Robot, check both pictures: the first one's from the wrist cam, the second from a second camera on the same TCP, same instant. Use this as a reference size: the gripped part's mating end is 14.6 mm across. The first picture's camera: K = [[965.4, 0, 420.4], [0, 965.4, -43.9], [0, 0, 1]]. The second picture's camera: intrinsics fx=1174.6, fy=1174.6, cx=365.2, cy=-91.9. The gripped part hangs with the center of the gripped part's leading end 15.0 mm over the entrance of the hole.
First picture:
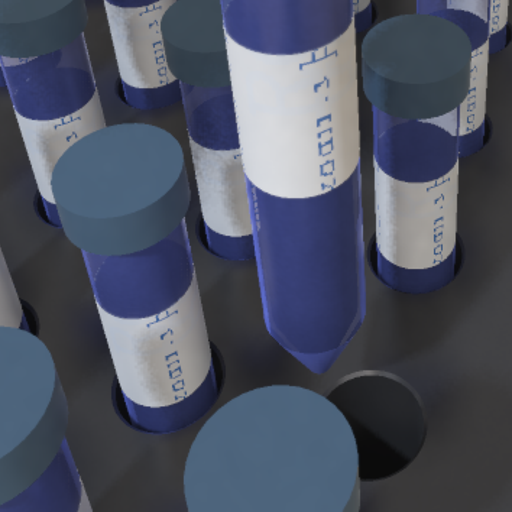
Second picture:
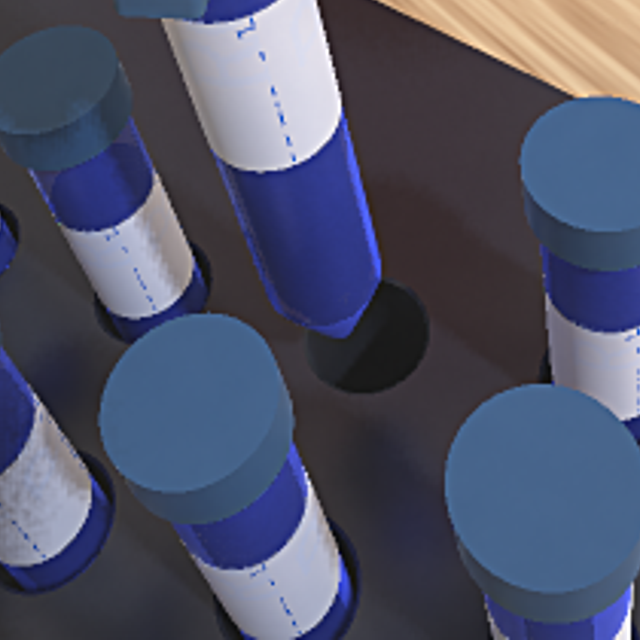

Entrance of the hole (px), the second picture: [366, 332]
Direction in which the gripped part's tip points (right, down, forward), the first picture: [0.00, 0.83, 0.56]
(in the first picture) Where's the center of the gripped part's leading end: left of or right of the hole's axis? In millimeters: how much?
7.0 mm left
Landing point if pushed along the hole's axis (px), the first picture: [325, 418]
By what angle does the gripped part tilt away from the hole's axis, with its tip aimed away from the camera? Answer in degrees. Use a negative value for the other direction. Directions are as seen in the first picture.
0
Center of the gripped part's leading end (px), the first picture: [320, 362]
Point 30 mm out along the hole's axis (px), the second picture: [331, 212]
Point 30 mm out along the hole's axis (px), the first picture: [364, 304]
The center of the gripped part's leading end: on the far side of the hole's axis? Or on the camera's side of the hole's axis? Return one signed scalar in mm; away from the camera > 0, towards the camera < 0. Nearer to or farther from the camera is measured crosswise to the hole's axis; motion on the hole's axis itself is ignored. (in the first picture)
1.7
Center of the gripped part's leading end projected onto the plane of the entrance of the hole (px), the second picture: [356, 380]
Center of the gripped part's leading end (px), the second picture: [339, 325]
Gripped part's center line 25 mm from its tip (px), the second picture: [305, 216]
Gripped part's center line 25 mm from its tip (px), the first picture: [310, 253]
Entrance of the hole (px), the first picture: [369, 423]
